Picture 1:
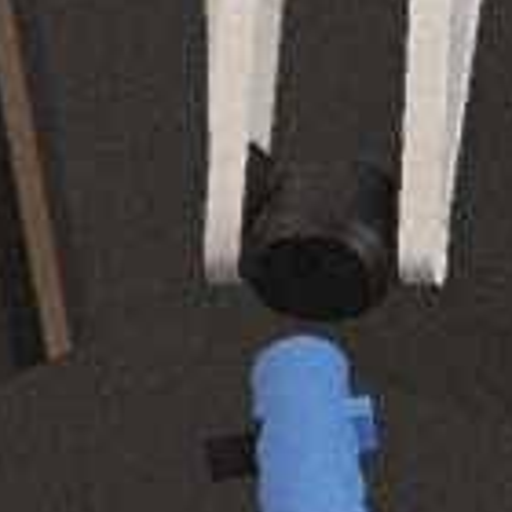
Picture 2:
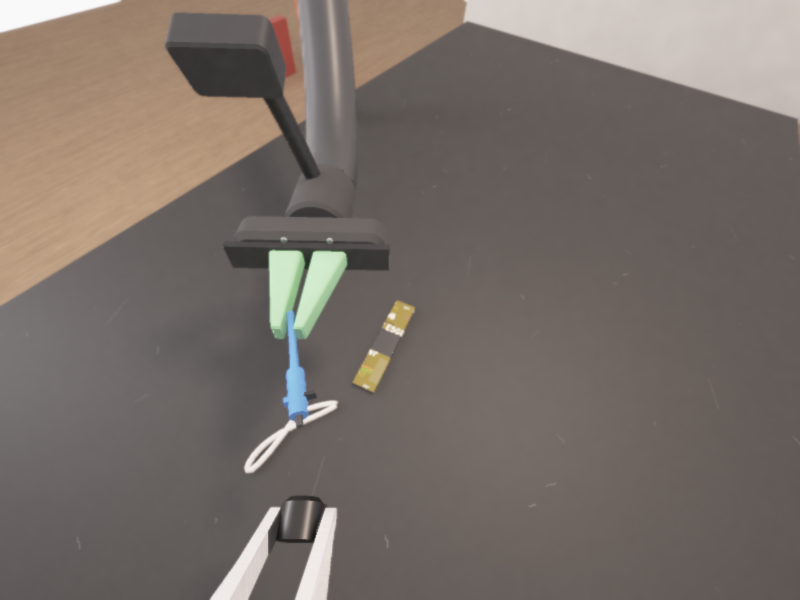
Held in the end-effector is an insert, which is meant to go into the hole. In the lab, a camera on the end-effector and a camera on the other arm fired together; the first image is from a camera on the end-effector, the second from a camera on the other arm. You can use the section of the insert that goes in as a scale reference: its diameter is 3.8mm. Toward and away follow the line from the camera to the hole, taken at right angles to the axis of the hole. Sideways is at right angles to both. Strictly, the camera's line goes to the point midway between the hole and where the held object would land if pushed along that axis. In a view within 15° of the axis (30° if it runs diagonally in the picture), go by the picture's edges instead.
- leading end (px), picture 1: (297, 344)
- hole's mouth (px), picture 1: (303, 259)
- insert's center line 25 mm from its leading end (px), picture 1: (312, 498)
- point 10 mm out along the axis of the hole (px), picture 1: (283, 303)
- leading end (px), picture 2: (299, 426)
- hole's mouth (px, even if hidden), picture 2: (305, 497)
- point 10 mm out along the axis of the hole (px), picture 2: (309, 473)
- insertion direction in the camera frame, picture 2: [0.00, 0.75, -0.66]
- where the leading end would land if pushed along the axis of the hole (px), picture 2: (286, 493)
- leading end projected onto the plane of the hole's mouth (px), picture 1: (354, 210)
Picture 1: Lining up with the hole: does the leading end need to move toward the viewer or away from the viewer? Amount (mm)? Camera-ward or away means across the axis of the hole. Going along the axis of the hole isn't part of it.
away, 9.6 mm
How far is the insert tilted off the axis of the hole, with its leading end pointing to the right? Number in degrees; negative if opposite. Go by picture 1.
-16
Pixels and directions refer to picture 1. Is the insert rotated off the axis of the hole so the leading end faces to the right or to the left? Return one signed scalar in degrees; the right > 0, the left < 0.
-16
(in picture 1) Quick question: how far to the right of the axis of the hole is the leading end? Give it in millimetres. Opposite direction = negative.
3.2
